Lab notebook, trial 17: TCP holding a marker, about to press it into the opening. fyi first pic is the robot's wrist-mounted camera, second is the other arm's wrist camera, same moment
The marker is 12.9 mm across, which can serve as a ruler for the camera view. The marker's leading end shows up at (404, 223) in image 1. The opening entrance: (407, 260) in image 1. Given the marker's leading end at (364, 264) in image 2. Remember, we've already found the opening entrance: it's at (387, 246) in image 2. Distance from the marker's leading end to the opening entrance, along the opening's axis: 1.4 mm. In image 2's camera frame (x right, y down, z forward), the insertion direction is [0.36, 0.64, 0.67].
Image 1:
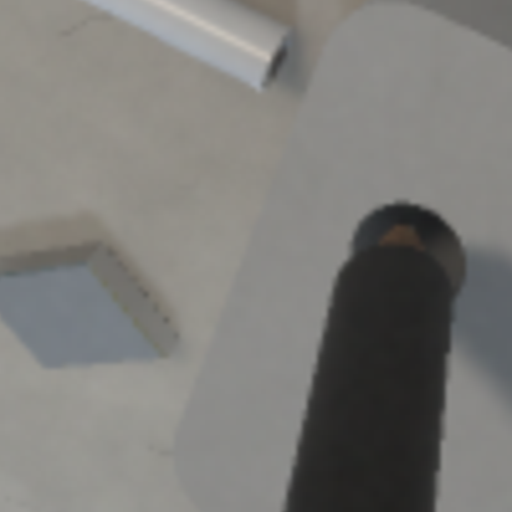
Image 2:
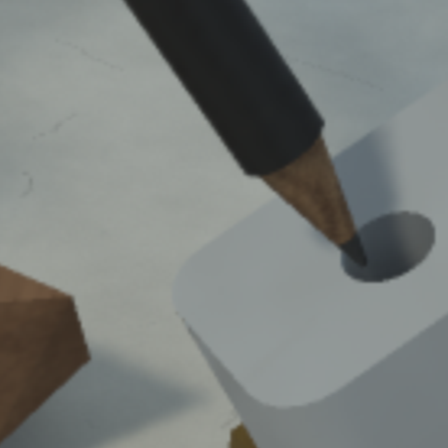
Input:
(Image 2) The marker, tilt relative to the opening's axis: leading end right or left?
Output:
Right
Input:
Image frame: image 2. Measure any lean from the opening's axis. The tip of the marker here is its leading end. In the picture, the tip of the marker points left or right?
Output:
right
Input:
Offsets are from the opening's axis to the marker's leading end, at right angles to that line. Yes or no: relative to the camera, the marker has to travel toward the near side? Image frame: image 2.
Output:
No
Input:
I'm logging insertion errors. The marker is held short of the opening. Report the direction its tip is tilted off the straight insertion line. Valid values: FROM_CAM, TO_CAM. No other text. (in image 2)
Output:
TO_CAM
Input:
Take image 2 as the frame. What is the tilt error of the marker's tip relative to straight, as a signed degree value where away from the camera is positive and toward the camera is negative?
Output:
-11°
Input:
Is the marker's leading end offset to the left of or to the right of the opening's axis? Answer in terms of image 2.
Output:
Left
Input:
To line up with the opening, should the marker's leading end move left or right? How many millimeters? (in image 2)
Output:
4.1 mm right
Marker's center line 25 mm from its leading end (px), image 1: (390, 310)
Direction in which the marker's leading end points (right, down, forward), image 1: [0.11, -0.41, 0.90]
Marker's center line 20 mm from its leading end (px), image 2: (290, 155)
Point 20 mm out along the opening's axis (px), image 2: (340, 141)
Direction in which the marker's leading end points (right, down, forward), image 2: [0.52, 0.69, 0.50]
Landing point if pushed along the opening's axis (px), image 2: (367, 271)
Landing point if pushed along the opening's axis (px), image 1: (407, 219)
